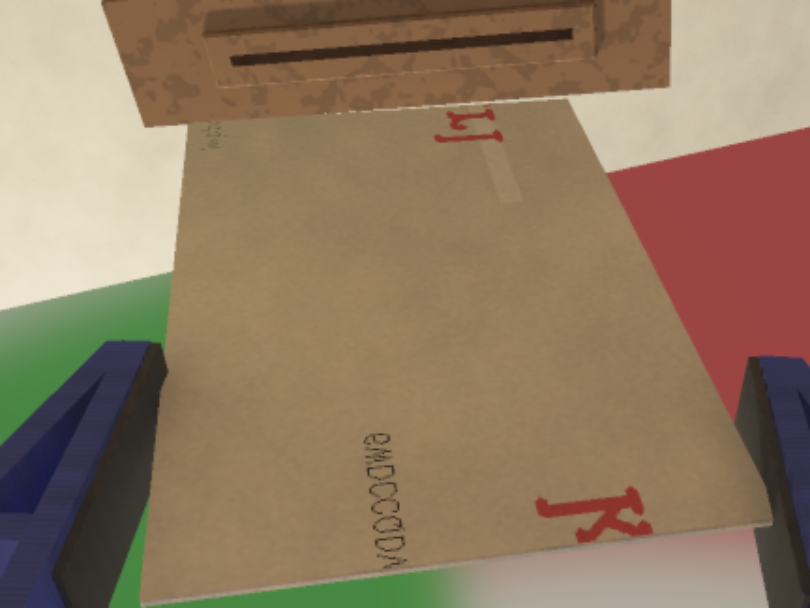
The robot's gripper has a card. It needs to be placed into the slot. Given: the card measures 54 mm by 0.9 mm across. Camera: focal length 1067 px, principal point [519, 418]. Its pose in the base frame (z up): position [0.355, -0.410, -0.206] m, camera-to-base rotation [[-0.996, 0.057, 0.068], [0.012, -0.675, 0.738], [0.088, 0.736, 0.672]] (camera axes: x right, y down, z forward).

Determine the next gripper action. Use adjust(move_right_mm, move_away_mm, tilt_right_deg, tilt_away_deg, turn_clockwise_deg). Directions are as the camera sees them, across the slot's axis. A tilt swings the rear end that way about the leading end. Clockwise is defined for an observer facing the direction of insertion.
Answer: adjust(0.3, 0.0, -11, 5, -6)
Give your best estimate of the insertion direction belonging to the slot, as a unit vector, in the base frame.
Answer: [0.00, 1.00, 0.00]
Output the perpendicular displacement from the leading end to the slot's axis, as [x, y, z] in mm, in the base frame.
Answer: [-0.3, 0.0, 0.2]
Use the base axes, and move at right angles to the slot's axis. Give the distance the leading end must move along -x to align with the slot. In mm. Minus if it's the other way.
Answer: 0
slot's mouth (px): [400, 47]
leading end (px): [383, 112]
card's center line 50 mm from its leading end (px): [424, 313]
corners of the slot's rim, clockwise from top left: [232, 55], [569, 28], [569, 39], [235, 66]
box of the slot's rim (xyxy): [232, 28, 569, 66]
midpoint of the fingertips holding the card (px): [455, 385]
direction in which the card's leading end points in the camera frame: [-0.18, -0.65, 0.74]
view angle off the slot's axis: 24°
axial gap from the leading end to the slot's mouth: 22 mm
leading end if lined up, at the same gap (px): [384, 113]
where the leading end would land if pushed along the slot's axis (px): [398, 47]
